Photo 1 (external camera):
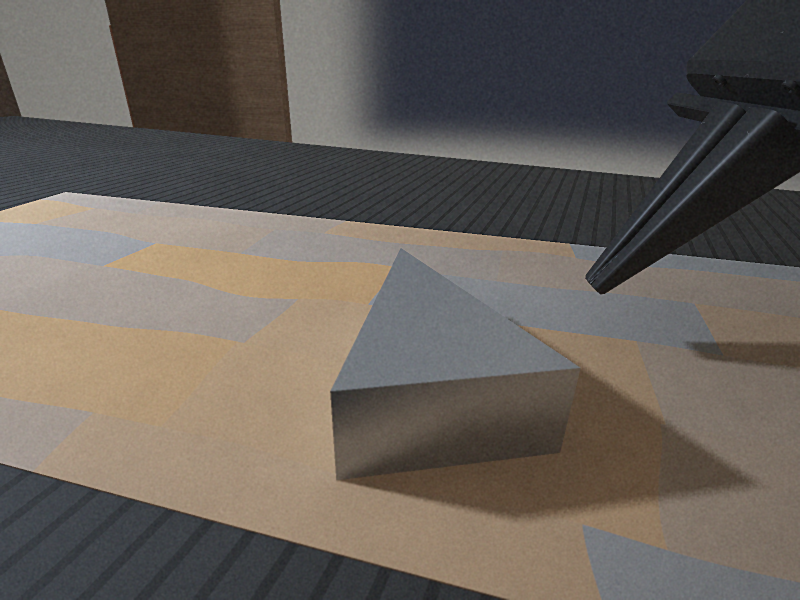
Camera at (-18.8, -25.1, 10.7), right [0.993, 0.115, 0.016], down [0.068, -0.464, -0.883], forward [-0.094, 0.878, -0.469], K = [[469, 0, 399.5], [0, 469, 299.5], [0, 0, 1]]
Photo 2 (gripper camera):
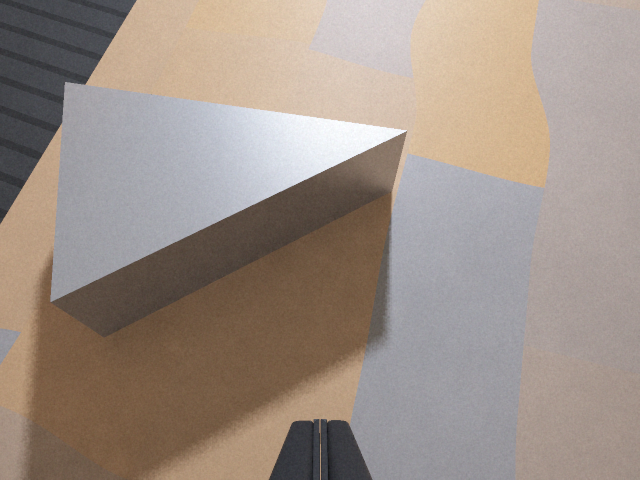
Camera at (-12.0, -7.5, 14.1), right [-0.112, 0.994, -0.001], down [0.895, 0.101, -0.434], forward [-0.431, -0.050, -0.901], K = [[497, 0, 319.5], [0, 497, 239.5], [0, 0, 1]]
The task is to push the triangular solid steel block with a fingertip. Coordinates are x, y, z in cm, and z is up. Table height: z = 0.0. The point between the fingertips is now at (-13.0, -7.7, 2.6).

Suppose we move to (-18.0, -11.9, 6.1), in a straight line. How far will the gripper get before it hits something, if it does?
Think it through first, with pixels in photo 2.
Path of the gripper's tip: (320, 428) to (141, 126)
Height above the table: 2.6 cm to 6.1 cm
Nothing is in the way.
Answer: All the way
